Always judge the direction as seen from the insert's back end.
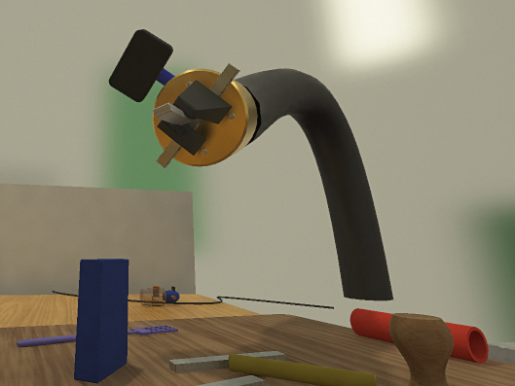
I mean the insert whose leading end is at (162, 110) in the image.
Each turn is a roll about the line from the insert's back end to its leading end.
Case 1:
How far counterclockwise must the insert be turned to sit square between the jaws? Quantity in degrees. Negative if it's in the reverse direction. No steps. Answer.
-30

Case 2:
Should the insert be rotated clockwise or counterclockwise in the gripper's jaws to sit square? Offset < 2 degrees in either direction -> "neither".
clockwise
